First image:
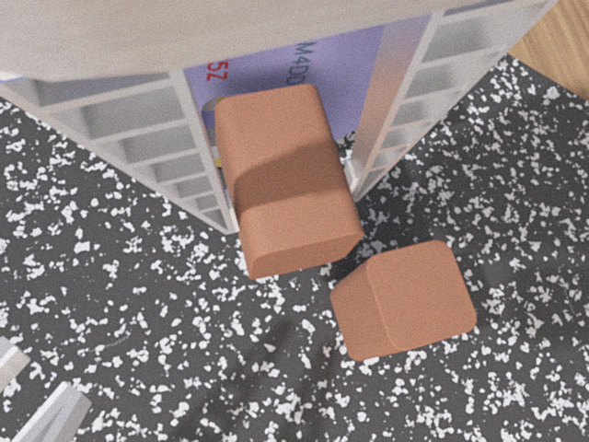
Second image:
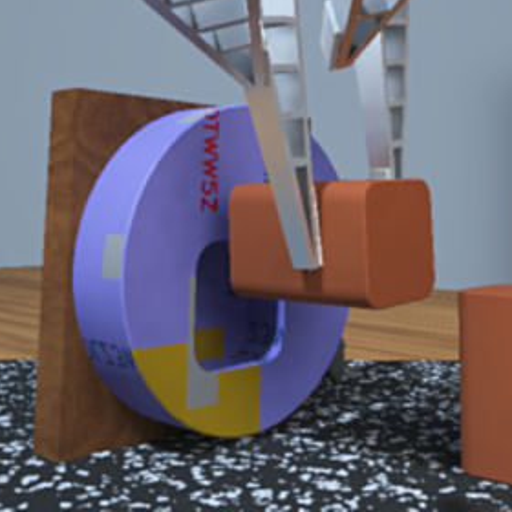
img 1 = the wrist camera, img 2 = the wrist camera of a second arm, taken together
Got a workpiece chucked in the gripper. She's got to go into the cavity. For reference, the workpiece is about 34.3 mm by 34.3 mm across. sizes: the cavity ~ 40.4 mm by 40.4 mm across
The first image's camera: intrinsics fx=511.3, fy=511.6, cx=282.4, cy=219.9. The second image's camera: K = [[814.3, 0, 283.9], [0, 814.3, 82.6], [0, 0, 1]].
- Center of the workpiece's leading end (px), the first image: [264, 117]
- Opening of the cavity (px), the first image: [252, 120]
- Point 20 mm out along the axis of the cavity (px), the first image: [263, 166]
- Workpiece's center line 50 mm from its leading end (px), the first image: [303, 255]
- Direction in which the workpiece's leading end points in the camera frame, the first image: [-0.25, -0.92, 0.29]
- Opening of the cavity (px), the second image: [242, 303]
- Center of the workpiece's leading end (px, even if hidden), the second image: [266, 236]
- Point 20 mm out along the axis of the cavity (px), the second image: [286, 308]
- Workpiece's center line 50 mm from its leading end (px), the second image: [398, 241]
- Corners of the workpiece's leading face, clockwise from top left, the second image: [228, 185], [298, 182], [302, 283], [231, 297]
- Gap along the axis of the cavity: 11.4 mm
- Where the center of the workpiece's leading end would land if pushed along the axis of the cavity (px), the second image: [242, 235]
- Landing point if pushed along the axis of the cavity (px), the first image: [257, 89]
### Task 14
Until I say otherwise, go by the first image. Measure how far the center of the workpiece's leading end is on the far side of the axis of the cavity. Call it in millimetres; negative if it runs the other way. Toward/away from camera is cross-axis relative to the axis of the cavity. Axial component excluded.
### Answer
-21.2
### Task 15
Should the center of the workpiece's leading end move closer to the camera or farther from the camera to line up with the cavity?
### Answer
Farther
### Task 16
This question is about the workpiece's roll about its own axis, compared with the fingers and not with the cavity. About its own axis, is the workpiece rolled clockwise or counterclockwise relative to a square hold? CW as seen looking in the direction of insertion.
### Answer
Clockwise
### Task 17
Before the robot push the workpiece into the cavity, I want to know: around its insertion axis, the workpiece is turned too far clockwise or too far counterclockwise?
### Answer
Too far counterclockwise
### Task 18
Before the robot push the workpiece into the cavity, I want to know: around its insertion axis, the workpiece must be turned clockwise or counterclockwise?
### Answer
Clockwise
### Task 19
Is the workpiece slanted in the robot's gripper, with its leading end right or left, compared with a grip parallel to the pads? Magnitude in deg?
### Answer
0 deg
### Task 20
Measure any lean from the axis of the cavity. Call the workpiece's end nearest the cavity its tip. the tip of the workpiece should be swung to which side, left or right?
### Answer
right
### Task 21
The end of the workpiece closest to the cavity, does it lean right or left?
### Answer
It leans left.
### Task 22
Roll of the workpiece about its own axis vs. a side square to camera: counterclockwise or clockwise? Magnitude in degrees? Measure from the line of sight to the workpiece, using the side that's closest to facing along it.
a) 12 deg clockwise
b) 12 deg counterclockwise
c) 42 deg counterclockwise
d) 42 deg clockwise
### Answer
a
